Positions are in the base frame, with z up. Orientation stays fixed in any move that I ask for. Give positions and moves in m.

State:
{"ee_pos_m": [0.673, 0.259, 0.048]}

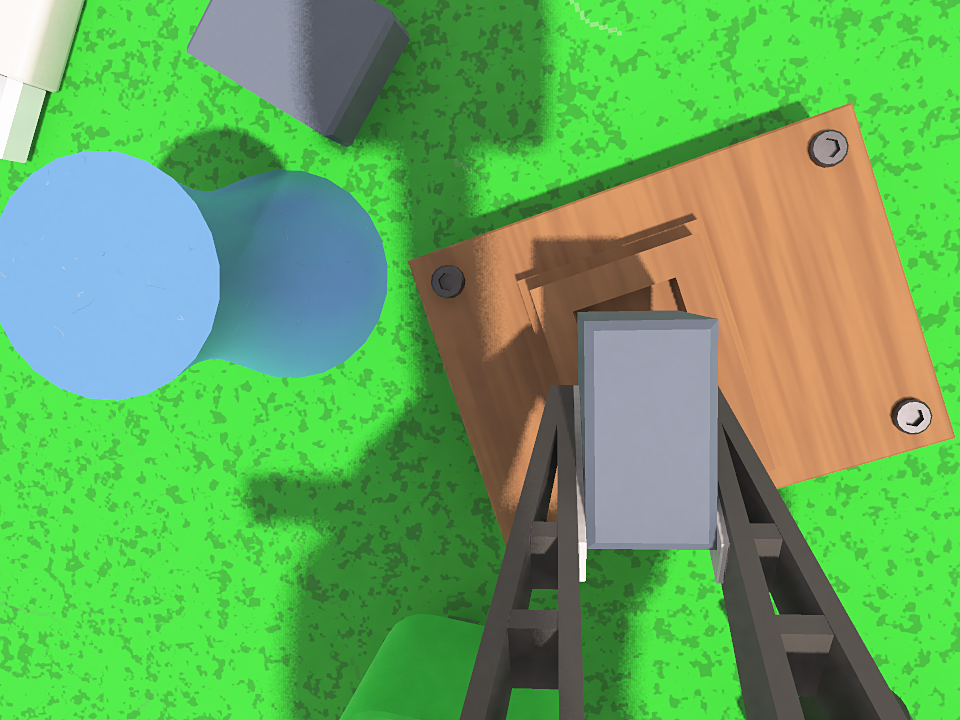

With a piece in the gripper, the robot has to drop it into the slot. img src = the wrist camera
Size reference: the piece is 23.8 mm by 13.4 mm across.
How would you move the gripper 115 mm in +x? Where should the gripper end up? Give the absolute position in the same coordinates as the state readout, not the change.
[0.788, 0.259, 0.048]
